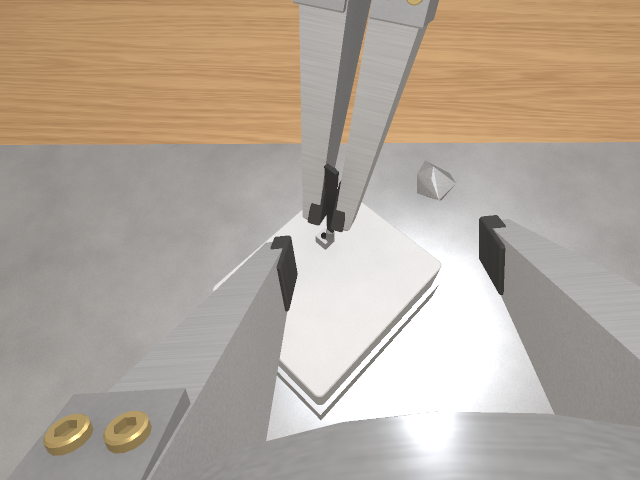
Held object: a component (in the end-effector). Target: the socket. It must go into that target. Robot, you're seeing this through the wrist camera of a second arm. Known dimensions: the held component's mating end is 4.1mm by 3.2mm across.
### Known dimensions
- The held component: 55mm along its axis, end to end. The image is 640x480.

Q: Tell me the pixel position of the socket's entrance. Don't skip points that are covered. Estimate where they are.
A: (325, 235)
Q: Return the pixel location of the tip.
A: (330, 239)
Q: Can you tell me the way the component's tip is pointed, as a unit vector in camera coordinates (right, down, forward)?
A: [0.01, 0.49, 0.87]
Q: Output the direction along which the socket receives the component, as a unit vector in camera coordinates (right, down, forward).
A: [0.02, 0.47, 0.88]
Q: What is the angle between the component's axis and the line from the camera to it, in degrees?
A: 30°
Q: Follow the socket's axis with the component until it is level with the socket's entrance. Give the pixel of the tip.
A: (330, 241)
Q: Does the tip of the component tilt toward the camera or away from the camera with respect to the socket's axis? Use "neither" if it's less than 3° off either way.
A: neither
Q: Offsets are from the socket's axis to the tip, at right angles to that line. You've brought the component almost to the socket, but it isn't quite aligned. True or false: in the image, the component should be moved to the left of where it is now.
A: True
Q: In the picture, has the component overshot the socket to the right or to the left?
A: It has overshot to the right.
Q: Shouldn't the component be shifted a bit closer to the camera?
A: No
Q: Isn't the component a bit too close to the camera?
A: Yes
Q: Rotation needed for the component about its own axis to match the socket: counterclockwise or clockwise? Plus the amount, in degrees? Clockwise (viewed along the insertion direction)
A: Can't tell exactly from this view: probably between 20° clockwise and 13° counterclockwise. A closer look or another angle would help.
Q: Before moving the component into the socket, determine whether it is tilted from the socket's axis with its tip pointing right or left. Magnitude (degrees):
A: 0°
